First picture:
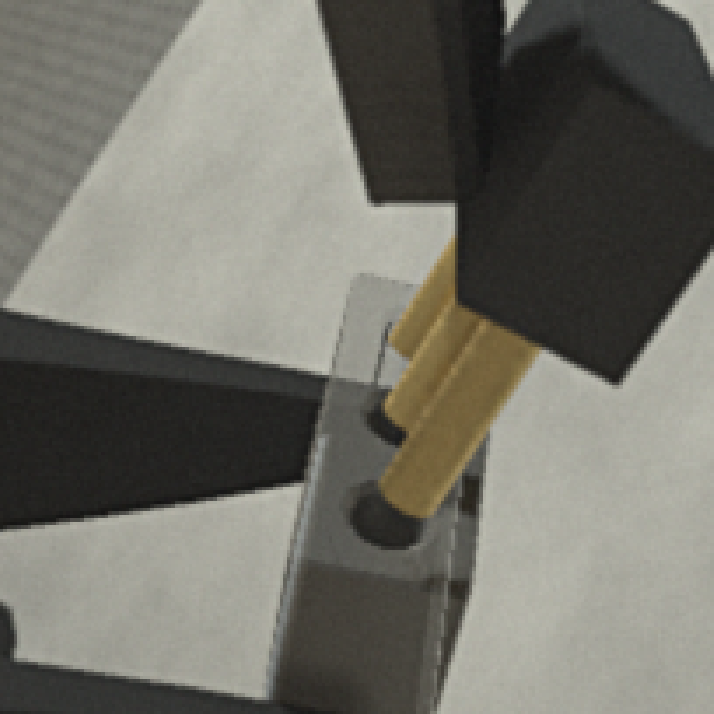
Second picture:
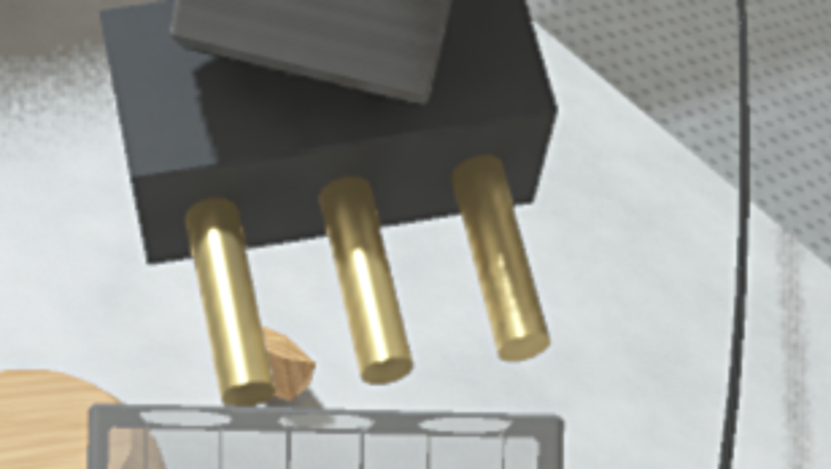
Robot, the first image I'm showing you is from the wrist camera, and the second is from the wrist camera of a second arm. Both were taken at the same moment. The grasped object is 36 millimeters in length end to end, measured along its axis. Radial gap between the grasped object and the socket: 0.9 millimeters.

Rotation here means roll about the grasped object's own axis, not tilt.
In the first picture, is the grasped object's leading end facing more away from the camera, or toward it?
Away

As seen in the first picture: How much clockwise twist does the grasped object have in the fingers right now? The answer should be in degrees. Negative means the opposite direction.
-9
